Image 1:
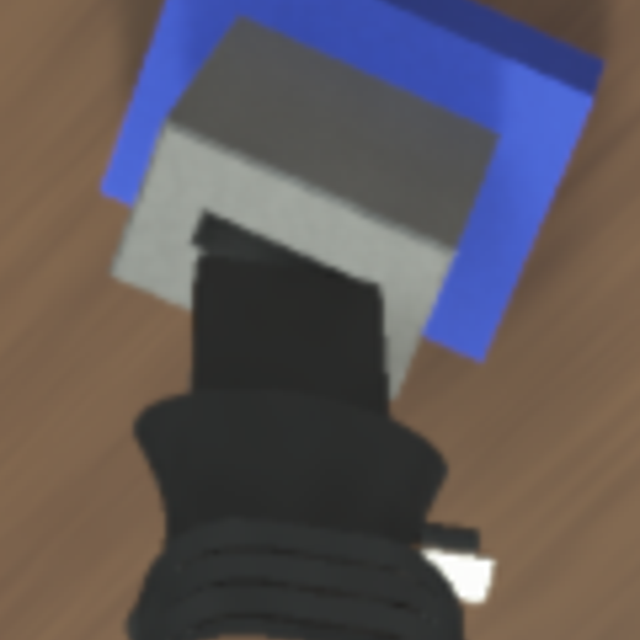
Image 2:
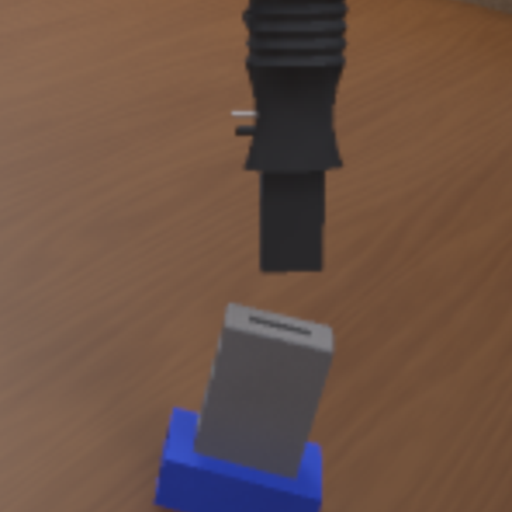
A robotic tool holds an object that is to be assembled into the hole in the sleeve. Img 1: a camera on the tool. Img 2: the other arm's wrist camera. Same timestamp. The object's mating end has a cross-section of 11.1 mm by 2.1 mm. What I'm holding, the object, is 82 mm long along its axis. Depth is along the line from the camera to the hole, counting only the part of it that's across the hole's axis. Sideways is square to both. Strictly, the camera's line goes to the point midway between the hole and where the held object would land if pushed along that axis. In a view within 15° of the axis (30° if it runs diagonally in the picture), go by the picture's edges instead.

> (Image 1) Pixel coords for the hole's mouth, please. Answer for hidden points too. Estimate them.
[280, 264]
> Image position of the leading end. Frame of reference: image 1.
[287, 282]
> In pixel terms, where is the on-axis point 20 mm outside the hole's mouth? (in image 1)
[225, 366]
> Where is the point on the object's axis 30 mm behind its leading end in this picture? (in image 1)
[294, 557]
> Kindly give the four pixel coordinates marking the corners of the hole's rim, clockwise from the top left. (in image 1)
[202, 208], [371, 284], [357, 319], [189, 244]
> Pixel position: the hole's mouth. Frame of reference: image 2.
[280, 326]
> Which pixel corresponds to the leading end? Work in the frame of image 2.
[290, 270]
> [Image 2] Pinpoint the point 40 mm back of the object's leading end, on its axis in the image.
[295, 51]
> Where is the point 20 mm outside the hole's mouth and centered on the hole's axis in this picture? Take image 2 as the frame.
[307, 229]
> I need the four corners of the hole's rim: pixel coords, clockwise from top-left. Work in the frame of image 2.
[249, 315], [311, 330], [311, 336], [249, 321]
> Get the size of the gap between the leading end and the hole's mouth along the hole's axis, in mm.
12.9 mm
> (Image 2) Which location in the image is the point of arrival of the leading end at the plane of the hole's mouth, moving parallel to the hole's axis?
[273, 332]
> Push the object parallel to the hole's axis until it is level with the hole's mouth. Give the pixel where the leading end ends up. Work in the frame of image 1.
[319, 220]
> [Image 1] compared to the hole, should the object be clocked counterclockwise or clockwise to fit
clockwise
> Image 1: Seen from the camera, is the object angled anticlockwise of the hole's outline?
Yes
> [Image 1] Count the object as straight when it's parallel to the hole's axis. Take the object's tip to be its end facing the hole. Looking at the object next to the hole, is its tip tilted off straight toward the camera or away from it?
Its tip is tilted off toward the camera.
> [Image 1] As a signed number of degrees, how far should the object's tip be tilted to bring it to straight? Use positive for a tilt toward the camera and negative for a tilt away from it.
-5°
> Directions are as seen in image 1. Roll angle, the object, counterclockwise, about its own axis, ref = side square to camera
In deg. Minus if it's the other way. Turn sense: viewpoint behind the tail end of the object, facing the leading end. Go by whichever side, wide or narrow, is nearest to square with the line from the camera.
-11
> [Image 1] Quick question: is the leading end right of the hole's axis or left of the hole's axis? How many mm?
right, 0.9 mm
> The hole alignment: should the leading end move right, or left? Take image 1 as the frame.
left
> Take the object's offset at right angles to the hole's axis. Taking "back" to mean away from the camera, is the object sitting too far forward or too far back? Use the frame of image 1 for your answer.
too far forward
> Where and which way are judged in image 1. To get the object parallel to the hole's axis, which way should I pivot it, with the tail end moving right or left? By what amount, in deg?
left, 13°
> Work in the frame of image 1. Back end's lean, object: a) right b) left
a
